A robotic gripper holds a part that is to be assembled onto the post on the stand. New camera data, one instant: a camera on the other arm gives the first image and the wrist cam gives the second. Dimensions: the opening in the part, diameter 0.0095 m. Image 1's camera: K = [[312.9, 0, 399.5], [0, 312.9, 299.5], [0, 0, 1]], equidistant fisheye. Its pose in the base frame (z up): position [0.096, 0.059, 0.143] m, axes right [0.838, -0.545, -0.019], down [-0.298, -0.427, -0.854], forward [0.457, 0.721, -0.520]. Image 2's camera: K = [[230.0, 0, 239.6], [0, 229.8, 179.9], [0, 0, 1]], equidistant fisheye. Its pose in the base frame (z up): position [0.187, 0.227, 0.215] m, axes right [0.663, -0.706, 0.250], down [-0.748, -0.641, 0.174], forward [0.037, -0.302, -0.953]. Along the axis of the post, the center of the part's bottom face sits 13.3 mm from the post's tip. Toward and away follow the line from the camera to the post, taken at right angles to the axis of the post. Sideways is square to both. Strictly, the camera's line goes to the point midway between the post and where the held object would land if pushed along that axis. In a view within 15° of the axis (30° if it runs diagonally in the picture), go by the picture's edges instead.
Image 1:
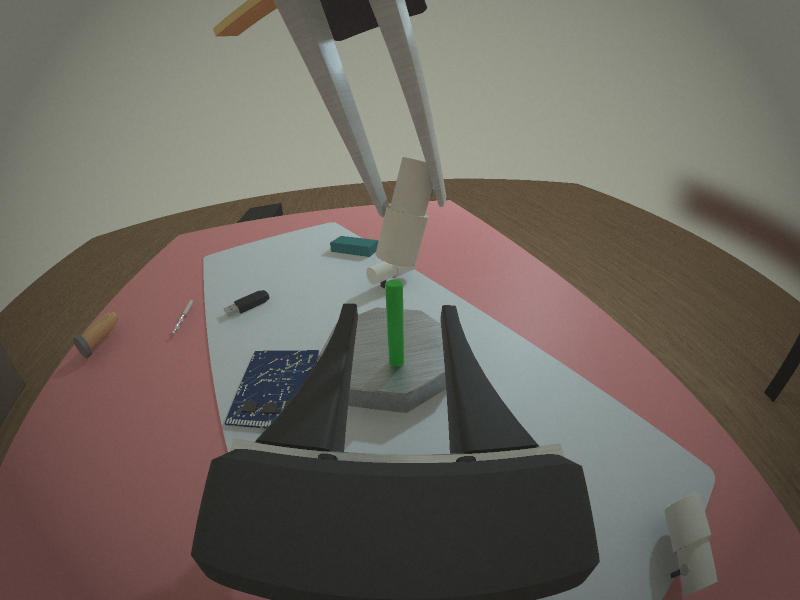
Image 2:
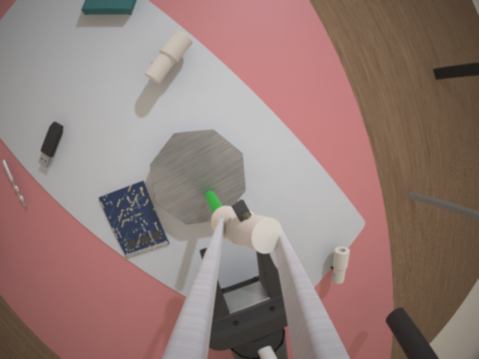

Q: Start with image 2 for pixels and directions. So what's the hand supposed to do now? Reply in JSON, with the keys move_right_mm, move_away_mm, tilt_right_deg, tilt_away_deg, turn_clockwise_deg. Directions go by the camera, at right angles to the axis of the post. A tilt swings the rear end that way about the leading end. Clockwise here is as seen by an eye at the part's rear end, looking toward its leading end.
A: {"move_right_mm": -1.0, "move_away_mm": -1.0, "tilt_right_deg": -16, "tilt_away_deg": 4, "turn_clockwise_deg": 0}
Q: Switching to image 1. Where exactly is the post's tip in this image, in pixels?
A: [394, 282]
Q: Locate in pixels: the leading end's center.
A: [395, 259]
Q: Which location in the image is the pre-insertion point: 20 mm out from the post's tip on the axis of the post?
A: [392, 245]
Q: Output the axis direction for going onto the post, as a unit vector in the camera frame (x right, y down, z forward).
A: [0.02, 0.85, 0.52]
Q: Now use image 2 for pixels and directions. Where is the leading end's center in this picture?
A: [225, 221]
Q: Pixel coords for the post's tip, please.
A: [219, 214]
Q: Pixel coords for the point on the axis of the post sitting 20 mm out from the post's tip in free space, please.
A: [225, 224]
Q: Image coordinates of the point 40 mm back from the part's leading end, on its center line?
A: [259, 233]
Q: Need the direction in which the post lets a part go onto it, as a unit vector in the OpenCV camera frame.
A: [-0.25, -0.17, 0.95]
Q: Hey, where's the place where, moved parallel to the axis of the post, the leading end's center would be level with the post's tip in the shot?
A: [221, 214]
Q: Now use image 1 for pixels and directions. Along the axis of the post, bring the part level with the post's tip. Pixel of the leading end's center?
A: [396, 283]
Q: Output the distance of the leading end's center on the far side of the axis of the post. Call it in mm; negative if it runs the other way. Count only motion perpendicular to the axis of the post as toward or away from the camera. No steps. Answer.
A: -0.8
